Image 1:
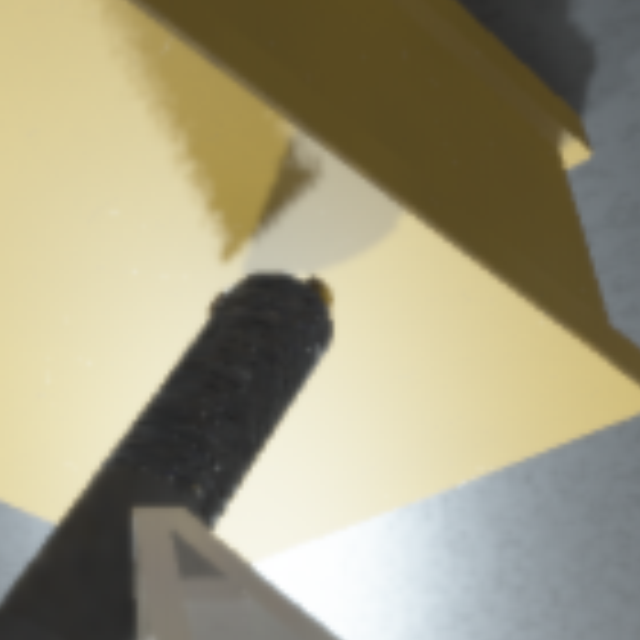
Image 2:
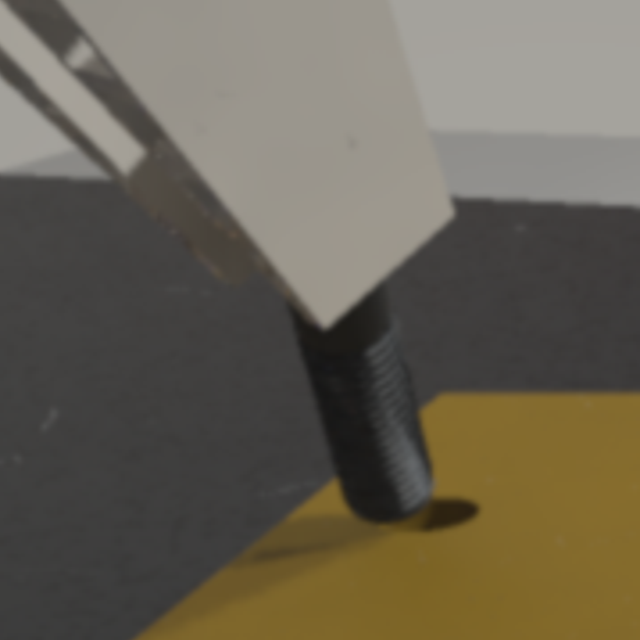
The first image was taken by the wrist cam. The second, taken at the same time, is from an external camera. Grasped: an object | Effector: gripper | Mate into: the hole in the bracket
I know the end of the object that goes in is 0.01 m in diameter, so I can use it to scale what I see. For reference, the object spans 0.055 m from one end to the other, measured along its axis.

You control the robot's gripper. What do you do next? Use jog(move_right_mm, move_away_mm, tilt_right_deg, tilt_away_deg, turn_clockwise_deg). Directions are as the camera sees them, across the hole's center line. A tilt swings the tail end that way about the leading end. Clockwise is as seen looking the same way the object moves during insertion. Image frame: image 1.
jog(-0.7, 4.0, 26, 24, 0)

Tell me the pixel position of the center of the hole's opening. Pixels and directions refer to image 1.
(270, 307)

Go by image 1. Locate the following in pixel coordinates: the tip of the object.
(280, 317)

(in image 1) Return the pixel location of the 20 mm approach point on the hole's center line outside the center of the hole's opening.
(298, 503)

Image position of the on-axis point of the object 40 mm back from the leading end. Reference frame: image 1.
(67, 627)

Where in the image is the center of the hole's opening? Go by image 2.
(428, 514)

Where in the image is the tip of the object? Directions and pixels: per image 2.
(389, 488)

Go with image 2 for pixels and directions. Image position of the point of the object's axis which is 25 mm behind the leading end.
(347, 331)

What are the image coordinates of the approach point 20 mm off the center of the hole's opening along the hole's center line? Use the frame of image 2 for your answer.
(405, 329)

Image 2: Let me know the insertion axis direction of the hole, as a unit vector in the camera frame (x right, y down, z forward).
[0.10, 0.92, 0.39]

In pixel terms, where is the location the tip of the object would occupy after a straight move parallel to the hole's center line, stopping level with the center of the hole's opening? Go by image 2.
(393, 523)

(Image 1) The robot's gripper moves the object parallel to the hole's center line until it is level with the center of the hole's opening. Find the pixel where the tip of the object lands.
(274, 281)

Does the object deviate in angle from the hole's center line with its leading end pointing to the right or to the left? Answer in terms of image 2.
right

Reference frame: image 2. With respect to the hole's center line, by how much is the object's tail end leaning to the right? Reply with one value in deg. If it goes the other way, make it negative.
-4

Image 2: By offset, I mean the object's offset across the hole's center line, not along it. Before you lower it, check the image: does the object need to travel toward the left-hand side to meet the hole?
No

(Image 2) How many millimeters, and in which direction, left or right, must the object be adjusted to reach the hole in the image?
3.7 mm, right
